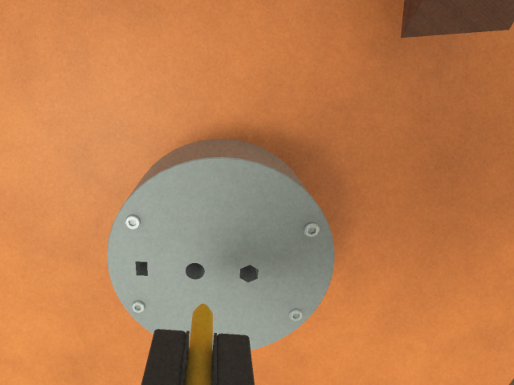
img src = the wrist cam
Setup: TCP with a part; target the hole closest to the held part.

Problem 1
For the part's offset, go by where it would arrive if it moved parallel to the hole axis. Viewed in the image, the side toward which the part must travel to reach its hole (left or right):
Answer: Left
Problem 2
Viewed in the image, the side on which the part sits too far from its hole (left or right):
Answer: Right
